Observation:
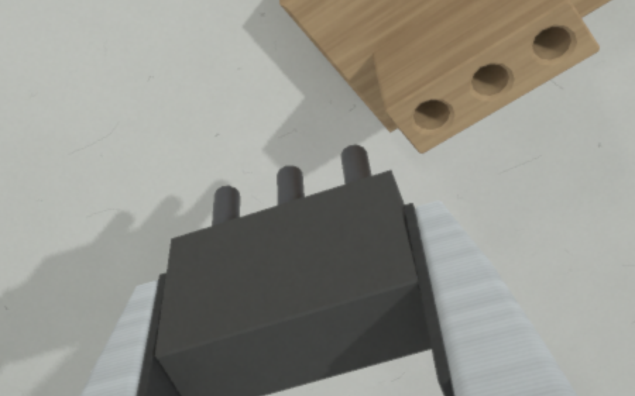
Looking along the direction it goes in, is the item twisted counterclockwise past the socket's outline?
No.
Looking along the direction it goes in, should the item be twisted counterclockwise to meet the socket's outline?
Yes.
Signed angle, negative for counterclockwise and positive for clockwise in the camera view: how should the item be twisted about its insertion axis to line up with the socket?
-17°
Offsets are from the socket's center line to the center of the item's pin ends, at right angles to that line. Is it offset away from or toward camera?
Away
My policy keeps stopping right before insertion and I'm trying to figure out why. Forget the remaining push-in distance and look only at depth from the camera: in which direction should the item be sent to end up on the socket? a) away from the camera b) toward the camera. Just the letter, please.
b
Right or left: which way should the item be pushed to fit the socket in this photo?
It should be pushed to the right.
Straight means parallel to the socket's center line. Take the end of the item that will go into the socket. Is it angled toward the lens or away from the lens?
Away from the lens
